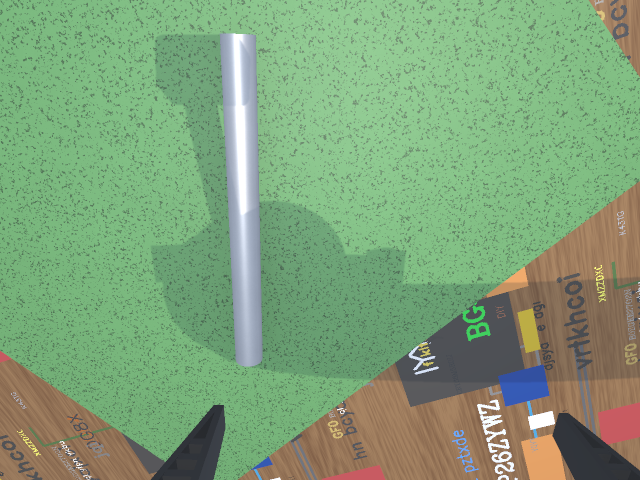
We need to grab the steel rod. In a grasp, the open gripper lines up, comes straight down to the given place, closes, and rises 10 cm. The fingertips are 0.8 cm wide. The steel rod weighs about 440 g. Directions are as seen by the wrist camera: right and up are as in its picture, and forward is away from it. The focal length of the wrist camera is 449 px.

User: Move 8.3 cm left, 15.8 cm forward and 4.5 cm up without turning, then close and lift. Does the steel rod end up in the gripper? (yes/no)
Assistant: yes

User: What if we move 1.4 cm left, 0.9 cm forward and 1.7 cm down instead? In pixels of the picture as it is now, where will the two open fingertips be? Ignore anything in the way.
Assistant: (185, 462) and (494, 469)

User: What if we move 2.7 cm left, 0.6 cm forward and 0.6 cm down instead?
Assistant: (139, 429) and (454, 436)
